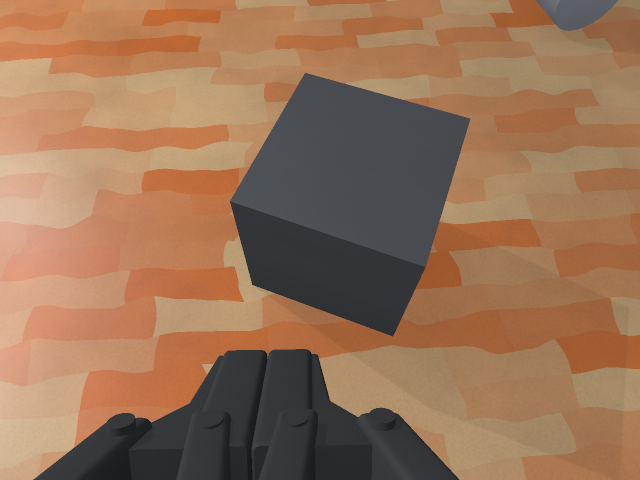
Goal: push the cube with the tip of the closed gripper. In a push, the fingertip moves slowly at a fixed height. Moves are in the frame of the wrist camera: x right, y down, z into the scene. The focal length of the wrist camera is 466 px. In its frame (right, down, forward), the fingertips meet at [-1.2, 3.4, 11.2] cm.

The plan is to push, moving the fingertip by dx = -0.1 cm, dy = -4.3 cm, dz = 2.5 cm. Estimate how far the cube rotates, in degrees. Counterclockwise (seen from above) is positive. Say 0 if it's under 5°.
-14
